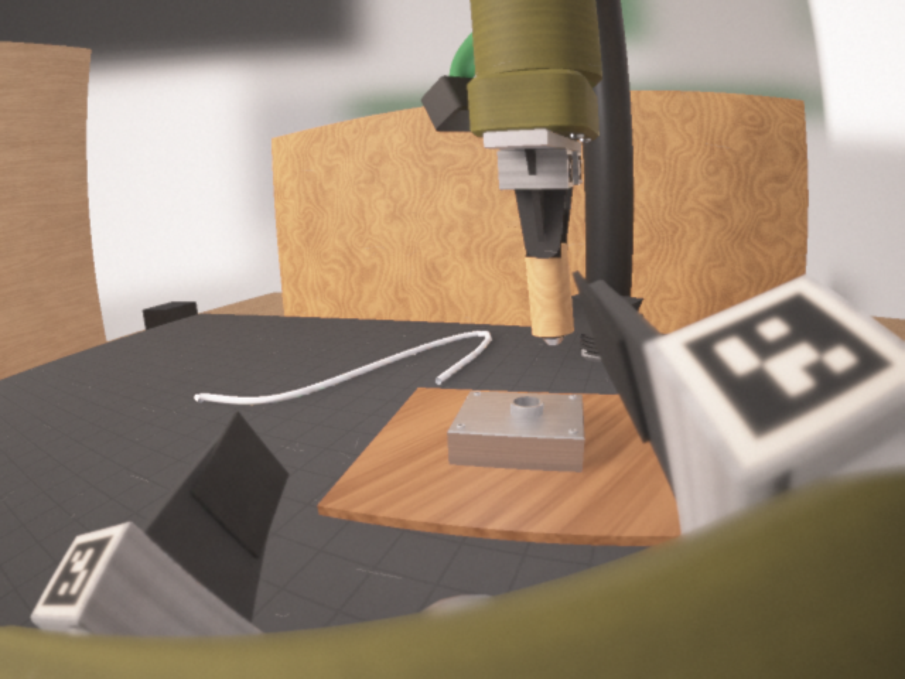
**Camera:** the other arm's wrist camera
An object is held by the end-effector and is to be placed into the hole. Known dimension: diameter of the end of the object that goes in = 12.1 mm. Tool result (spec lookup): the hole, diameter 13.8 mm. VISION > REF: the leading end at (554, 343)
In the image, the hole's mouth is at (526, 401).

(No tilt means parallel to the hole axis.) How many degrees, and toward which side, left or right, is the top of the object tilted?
5 degrees, left

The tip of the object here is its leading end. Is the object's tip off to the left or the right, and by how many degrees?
The right, 5°

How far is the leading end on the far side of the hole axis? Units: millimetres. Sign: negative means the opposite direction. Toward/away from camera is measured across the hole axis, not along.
+3

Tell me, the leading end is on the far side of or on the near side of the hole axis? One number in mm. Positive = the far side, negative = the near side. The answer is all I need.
+3

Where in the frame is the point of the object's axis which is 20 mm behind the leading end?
(550, 303)

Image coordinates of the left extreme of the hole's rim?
(513, 401)

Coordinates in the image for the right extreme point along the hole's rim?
(540, 401)

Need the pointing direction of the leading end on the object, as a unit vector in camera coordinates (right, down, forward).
[0.12, 0.97, 0.21]

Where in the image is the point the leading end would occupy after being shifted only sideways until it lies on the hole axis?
(527, 345)

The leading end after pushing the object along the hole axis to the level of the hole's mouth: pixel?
(552, 399)

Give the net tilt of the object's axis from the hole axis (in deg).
5
